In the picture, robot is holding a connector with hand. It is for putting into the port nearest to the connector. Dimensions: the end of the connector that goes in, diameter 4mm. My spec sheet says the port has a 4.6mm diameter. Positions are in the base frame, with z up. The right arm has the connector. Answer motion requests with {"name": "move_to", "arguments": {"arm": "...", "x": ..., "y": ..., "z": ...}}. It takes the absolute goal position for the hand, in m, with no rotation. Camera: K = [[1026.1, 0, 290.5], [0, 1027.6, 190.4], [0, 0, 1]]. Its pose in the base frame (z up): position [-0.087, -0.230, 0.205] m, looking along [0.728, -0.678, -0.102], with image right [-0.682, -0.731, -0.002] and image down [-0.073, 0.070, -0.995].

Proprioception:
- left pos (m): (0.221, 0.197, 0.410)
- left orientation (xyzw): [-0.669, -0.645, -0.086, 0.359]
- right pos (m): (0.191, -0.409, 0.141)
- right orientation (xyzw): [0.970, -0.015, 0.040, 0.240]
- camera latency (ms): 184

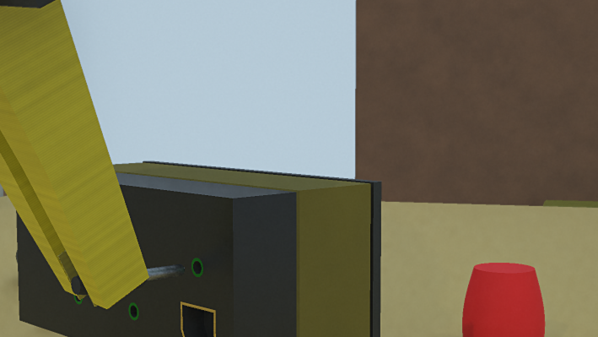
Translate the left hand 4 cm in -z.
{"name": "move_to", "arguments": {"arm": "left", "x": 0.221, "y": 0.197, "z": 0.370}}

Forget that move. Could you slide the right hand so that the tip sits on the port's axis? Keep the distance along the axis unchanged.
{"name": "move_to", "arguments": {"arm": "right", "x": 0.187, "y": -0.409, "z": 0.142}}
